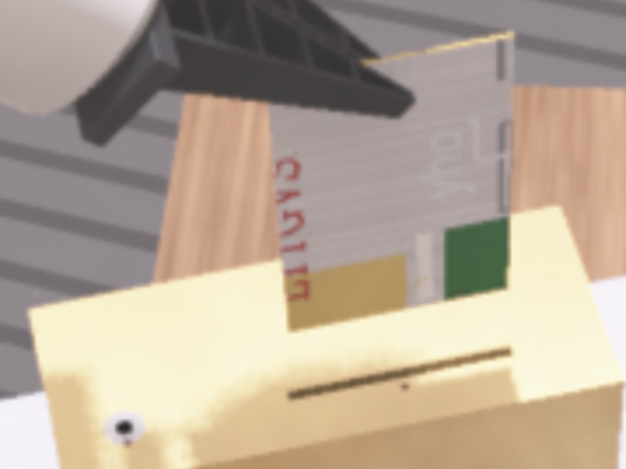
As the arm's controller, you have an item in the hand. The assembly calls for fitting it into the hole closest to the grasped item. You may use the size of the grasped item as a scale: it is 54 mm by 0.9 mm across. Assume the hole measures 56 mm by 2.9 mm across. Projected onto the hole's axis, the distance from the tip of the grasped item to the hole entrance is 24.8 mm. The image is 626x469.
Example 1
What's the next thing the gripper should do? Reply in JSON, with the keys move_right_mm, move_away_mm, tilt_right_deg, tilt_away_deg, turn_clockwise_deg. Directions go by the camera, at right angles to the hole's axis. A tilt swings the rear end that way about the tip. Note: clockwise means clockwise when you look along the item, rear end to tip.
{"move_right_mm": -0.1, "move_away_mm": 0.5, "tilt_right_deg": 0, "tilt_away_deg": 0, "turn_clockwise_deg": 0}

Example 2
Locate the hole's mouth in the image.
(400, 372)

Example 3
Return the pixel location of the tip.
(398, 310)

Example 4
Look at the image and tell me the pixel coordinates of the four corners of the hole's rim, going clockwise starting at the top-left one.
(287, 390), (509, 345), (512, 354), (289, 399)

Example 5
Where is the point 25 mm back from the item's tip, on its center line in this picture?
(396, 242)

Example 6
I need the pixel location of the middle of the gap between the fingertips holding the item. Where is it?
(403, 99)

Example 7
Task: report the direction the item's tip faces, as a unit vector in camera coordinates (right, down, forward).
[0.07, 0.65, 0.75]

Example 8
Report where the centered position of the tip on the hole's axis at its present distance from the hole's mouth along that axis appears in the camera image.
(398, 309)

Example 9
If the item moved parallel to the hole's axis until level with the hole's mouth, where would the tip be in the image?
(400, 373)
